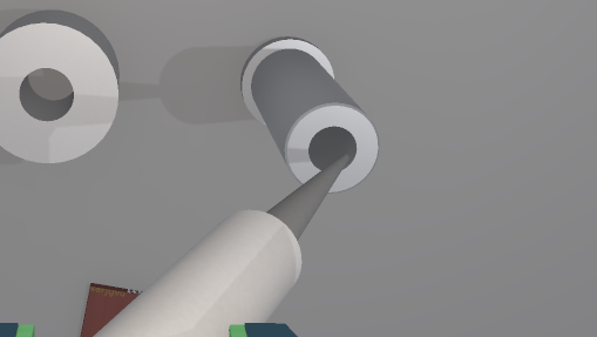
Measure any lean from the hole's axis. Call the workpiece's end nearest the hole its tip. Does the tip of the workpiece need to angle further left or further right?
Further left

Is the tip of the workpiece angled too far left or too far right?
Too far right

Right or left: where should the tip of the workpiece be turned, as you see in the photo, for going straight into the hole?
left

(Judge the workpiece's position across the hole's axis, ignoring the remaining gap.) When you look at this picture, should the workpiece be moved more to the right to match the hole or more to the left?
left

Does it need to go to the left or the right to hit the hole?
left

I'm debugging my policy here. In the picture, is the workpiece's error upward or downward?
Downward

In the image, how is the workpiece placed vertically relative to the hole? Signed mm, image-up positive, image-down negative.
-1 mm
